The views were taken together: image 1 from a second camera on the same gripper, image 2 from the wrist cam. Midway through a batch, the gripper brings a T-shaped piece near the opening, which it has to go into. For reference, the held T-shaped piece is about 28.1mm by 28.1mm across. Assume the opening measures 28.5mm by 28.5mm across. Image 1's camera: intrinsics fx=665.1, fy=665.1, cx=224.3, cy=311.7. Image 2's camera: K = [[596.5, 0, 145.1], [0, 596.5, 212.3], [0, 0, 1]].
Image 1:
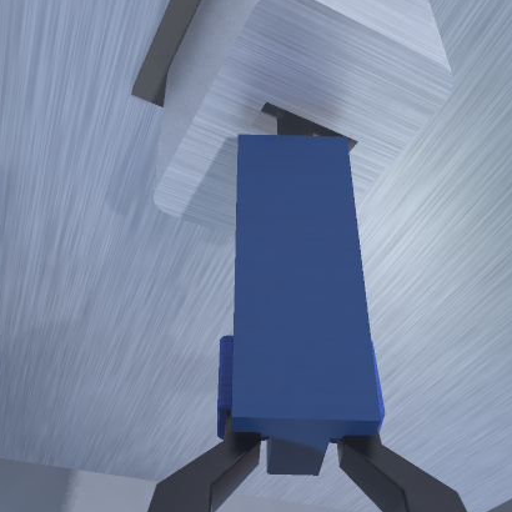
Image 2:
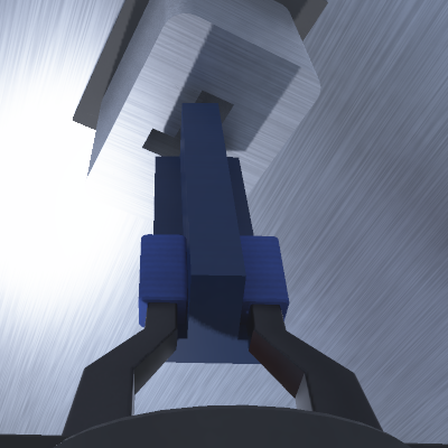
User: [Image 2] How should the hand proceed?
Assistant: Turn the T-shaped piece 25° clockwise, as seen from its rear end. Then guide it straight in.
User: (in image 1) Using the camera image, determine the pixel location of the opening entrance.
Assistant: (286, 159)
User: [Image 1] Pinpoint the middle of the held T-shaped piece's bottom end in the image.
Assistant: (287, 176)
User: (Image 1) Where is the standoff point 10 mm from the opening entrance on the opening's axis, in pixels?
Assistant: (288, 184)
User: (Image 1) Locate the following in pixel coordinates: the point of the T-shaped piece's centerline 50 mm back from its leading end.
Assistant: (293, 327)
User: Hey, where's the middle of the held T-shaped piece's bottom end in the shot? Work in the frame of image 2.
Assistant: (197, 141)
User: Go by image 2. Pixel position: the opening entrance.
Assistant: (197, 131)
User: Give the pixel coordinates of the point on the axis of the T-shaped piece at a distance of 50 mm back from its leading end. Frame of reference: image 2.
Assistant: (206, 236)
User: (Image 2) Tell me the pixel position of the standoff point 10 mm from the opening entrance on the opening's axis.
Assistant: (198, 147)
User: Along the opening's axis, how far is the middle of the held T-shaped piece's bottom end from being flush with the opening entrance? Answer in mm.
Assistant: 6.6 mm
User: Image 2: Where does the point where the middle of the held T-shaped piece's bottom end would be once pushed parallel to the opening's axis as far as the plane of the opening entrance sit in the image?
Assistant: (197, 131)
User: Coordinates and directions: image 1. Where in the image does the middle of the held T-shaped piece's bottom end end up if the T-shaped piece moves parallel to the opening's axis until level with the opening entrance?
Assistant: (286, 159)
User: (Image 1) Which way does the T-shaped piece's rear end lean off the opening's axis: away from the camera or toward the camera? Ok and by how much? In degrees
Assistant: away, 1°
